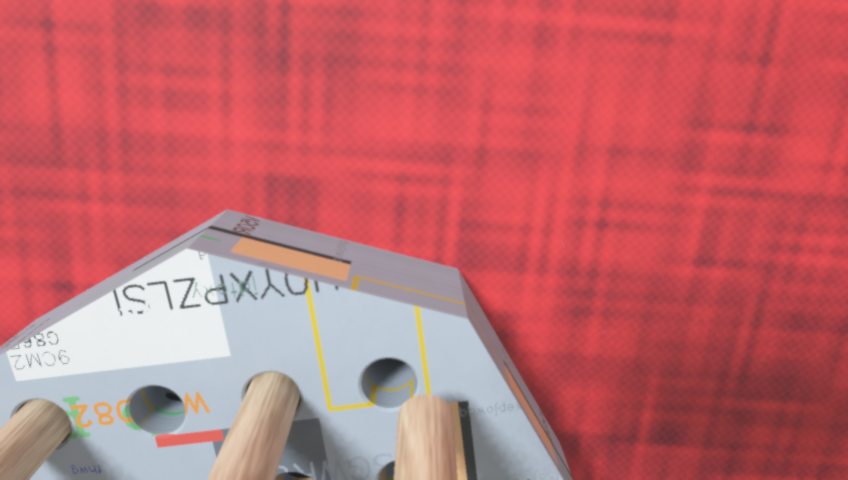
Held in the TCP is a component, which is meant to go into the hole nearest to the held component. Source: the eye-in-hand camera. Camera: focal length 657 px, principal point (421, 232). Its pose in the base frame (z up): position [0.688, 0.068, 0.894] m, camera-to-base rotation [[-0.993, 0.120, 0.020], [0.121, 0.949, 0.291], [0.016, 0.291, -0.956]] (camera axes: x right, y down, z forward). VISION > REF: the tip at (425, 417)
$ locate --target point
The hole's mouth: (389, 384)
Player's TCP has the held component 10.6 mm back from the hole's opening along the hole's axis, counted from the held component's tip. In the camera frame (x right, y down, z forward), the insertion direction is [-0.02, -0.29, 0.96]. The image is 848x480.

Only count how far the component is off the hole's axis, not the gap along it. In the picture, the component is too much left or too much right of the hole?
Too much right
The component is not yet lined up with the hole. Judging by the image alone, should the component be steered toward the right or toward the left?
Toward the left
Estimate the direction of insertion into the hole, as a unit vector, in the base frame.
[0.00, 0.00, -1.00]
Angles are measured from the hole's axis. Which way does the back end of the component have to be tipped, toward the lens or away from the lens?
Toward the lens
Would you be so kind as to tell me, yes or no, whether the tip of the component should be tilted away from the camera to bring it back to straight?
Yes
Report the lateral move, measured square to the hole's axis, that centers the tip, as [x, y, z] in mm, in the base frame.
[6.8, -1.5, 0.0]
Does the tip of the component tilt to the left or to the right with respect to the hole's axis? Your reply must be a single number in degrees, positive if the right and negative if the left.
1
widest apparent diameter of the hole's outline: 56 px
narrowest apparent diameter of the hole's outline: 50 px
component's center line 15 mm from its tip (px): (425, 477)
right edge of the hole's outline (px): (417, 384)
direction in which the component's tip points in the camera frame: [0.01, -0.37, 0.93]
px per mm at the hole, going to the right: 5.1
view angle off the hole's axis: 30°
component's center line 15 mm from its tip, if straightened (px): (427, 470)
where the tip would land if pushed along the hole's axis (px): (424, 387)
